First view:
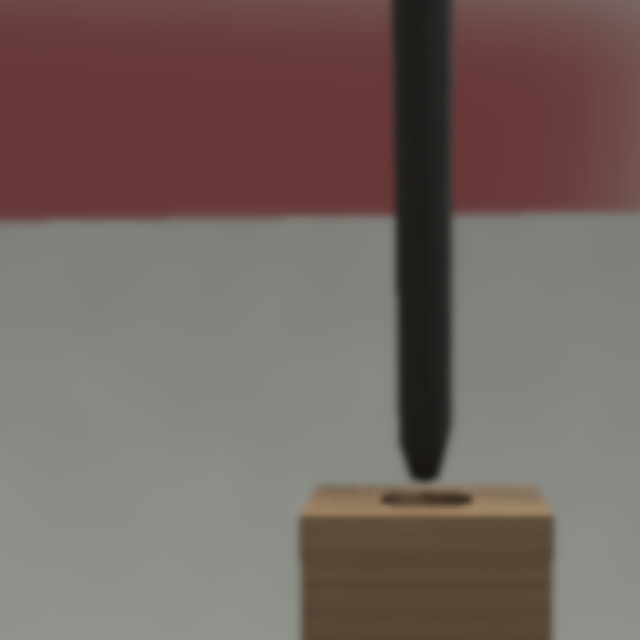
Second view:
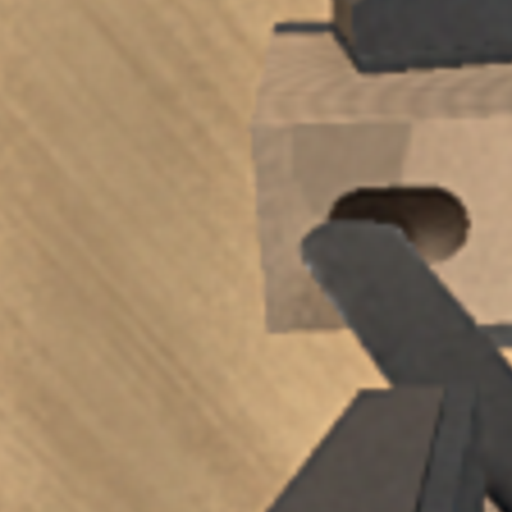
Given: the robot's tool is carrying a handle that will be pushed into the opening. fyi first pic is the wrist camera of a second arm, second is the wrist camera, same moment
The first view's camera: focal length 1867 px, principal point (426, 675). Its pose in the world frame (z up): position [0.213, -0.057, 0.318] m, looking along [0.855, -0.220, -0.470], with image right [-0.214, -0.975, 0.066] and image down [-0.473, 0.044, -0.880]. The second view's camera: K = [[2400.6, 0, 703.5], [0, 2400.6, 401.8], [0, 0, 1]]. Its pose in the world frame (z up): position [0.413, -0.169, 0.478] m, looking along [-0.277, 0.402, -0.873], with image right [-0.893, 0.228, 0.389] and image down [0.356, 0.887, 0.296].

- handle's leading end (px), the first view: (426, 470)
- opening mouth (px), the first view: (426, 499)
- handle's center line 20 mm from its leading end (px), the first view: (425, 261)
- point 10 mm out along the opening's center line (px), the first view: (426, 389)
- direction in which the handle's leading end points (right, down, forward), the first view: [0.01, 0.89, 0.45]
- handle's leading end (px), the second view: (343, 235)
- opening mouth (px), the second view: (398, 226)
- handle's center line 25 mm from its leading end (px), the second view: (409, 321)
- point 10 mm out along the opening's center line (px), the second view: (397, 259)
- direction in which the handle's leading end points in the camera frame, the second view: [-0.37, -0.37, 0.86]
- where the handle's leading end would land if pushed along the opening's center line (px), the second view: (343, 228)
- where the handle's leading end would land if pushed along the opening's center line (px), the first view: (426, 493)

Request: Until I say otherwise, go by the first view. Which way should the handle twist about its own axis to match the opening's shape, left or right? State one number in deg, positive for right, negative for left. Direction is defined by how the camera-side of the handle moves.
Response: 6

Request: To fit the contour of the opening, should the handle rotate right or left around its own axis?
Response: right

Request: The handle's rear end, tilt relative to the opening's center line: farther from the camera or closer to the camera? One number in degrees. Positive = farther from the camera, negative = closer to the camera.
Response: -15

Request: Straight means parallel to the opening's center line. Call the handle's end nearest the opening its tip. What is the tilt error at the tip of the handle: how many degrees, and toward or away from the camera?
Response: 15° away from the camera

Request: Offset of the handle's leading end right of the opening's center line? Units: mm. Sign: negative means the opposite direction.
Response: 0.0

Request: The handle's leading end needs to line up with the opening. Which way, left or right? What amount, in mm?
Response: 0.0 mm

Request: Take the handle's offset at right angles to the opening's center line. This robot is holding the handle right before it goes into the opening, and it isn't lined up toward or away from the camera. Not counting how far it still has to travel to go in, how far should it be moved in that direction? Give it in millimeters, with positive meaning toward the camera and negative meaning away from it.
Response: +5.4 mm

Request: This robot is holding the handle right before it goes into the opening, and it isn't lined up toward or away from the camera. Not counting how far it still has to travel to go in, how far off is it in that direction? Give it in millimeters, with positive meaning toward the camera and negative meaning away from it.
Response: -5.4 mm

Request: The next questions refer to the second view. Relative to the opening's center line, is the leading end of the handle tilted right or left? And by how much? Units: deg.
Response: 15° left

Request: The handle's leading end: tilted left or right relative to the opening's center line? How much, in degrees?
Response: 15° left

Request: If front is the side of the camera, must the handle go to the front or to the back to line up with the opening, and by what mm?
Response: To the front, 0.6 mm.

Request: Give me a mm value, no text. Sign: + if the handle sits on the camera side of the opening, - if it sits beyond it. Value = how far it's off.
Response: -0.6
